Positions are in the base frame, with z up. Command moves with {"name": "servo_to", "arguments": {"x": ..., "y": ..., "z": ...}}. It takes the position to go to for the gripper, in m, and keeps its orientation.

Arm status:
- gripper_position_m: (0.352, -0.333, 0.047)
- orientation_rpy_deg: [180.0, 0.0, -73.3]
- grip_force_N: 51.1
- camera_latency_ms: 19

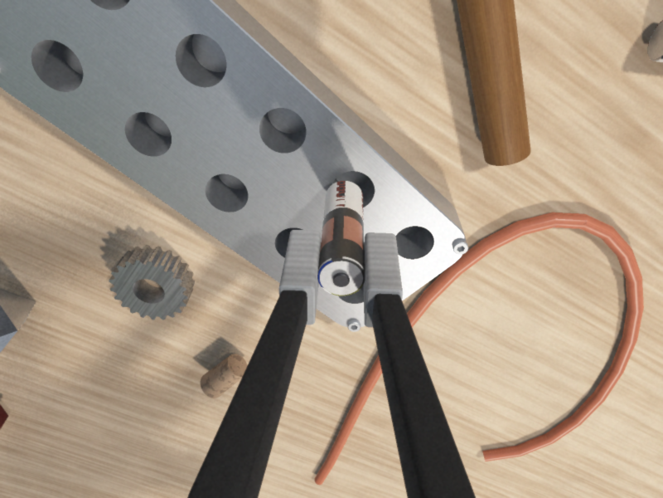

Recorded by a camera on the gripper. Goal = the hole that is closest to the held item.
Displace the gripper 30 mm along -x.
{"name": "servo_to", "arguments": {"x": 0.322, "y": -0.333, "z": 0.047}}
